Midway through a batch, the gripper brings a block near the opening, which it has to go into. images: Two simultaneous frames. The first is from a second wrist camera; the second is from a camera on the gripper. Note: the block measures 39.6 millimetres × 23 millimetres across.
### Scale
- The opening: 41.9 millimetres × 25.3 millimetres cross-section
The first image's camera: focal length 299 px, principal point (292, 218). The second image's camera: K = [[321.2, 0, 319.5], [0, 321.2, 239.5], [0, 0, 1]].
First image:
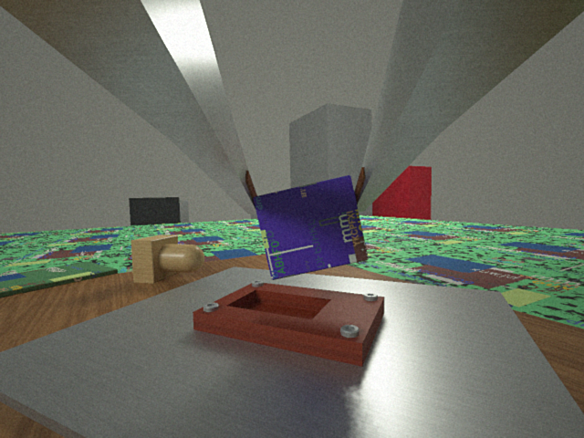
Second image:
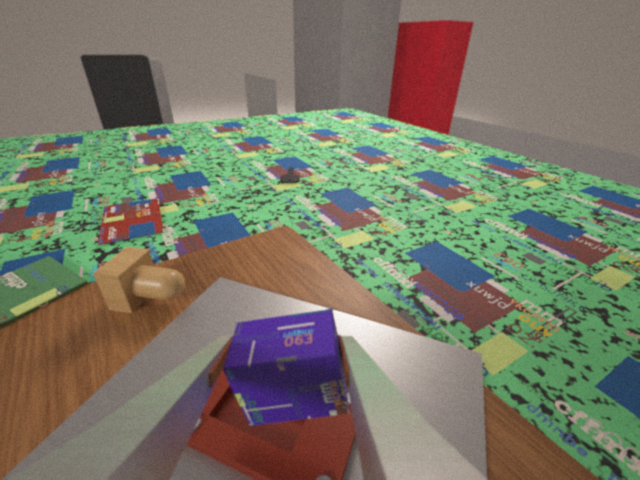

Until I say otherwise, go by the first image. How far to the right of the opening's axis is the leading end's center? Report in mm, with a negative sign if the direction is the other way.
+18.0
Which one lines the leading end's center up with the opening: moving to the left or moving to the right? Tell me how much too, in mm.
18.0 mm left
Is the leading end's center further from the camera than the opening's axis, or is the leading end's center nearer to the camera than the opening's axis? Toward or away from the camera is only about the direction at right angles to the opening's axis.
nearer
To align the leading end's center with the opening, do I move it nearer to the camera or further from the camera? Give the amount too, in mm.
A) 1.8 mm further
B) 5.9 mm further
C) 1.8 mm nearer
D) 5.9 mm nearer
B
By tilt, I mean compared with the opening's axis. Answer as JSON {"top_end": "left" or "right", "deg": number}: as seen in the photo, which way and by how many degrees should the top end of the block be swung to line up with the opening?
{"top_end": "right", "deg": 11}
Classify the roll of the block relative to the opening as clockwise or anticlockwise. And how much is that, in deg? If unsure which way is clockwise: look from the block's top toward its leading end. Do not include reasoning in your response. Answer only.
23 degrees anticlockwise
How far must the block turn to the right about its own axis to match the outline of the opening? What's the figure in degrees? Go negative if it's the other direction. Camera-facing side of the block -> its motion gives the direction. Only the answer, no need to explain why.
-23
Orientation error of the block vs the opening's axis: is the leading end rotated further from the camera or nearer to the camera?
nearer
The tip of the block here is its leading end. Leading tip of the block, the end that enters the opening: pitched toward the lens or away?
Toward the lens
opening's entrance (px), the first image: (279, 302)
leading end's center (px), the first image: (318, 265)
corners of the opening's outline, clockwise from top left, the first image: (225, 305), (255, 289), (331, 299), (311, 319)
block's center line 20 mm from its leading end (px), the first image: (308, 220)
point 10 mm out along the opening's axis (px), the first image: (279, 281)
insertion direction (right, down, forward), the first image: [0.02, 1.00, 0.07]
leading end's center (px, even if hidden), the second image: (300, 393)
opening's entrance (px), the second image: (262, 407)
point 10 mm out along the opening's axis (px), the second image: (261, 394)
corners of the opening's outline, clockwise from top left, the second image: (239, 370), (314, 399), (291, 453), (208, 415)
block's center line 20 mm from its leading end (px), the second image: (290, 362)
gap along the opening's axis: 18.6 mm
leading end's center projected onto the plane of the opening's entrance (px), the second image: (301, 418)
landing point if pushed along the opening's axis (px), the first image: (319, 306)
